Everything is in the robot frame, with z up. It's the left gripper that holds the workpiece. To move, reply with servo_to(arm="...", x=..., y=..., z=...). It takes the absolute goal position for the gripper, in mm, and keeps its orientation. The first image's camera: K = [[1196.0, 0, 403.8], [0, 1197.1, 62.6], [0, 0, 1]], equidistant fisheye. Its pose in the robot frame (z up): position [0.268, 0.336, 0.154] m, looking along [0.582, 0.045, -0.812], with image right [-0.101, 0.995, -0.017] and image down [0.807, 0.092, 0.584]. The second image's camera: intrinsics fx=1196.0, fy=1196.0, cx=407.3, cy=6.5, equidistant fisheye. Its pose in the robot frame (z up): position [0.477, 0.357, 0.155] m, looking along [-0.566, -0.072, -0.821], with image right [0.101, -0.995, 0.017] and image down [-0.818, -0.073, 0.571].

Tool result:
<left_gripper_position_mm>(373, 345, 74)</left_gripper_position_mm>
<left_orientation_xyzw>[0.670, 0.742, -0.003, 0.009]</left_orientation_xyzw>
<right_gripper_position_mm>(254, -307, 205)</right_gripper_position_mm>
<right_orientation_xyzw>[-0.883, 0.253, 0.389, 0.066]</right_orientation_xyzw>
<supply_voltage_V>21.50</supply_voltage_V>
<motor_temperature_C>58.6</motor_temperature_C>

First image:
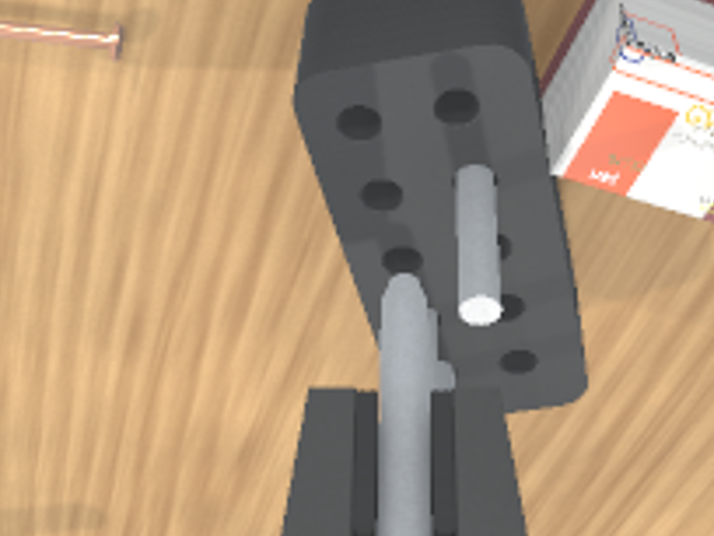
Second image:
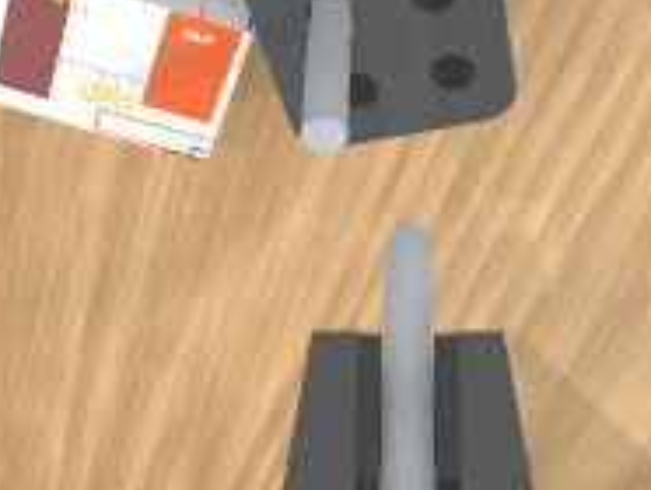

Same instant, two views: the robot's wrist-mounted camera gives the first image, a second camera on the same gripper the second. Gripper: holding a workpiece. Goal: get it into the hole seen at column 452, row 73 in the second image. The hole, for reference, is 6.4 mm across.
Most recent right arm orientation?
[-0.883, 0.253, 0.389, 0.066]
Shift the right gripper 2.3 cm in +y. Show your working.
Now at (254, -307, 205)
Move by (0, 23, 0)
x: 254 + 0 = 254
y: -307 + 23 = -284
z: 205 + 0 = 205
Final answer: servo_to(arm="right", x=254, y=-284, z=205)
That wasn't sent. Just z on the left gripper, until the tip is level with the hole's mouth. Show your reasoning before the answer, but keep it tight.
Now at (373, 345, 74)
Move by (0, 0, -31)
x: 373 + 0 = 373
y: 345 + 0 = 345
z: 74 - 31 = 43
Final answer: servo_to(arm="left", x=373, y=345, z=43)
